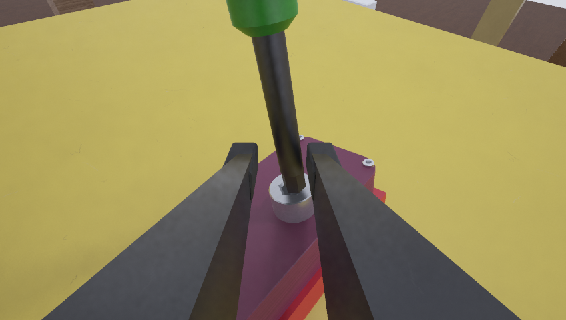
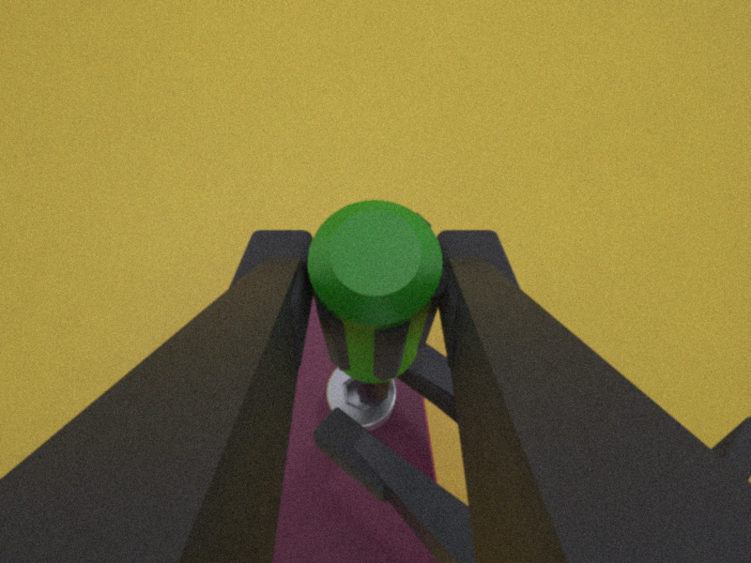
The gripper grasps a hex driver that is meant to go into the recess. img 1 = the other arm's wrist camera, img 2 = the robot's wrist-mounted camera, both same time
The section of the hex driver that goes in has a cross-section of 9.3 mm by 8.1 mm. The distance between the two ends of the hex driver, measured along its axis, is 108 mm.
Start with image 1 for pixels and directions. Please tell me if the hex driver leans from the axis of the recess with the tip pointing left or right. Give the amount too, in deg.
right, 0.9°
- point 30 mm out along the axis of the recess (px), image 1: (281, 127)
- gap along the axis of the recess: 2.3 mm
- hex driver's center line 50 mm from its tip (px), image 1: (274, 69)

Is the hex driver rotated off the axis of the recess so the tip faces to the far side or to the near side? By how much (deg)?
far side, 0.9°
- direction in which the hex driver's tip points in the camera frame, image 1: [0.15, 0.76, 0.63]
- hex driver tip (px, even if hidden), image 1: (295, 186)
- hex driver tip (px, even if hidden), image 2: (372, 392)
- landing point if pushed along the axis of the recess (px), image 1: (295, 190)
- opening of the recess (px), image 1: (291, 186)
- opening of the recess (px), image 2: (361, 391)
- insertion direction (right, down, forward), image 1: [0.14, 0.77, 0.62]
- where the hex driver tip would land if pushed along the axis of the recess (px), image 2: (372, 393)

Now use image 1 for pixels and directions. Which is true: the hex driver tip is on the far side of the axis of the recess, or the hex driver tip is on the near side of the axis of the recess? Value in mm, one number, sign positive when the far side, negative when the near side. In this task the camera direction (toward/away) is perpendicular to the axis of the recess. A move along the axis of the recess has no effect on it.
-3.1

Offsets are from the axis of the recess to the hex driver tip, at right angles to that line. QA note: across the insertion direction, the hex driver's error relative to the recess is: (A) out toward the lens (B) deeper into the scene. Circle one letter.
A
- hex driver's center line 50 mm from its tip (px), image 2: (373, 353)
